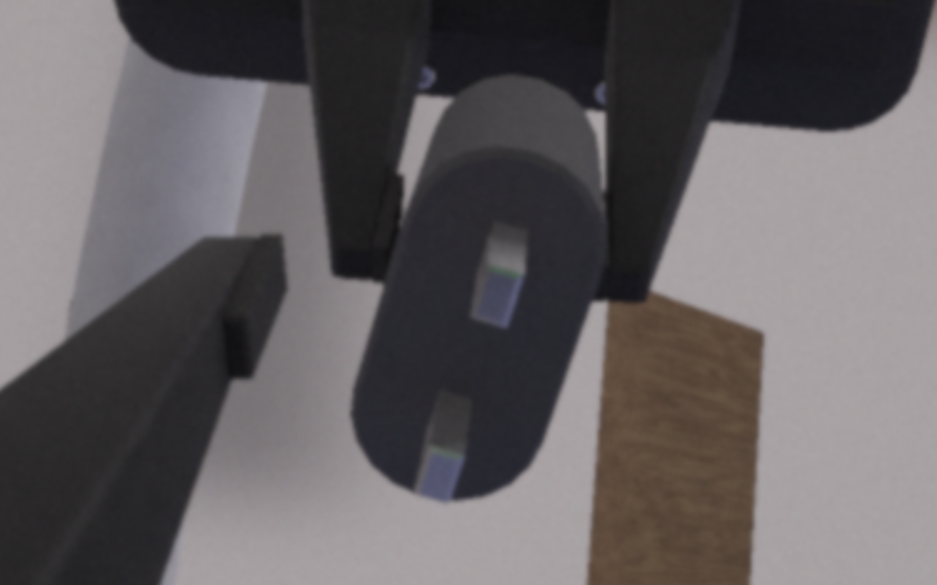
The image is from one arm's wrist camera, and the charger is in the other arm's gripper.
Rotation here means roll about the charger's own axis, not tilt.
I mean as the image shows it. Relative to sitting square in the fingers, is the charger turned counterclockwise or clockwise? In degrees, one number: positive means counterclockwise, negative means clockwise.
-13
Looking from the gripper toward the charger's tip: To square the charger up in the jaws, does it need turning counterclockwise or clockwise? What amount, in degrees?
clockwise, 13°
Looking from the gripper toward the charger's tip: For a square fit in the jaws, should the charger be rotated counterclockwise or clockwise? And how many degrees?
clockwise, 13°
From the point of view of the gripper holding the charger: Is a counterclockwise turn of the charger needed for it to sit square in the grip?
no
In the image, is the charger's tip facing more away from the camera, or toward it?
toward
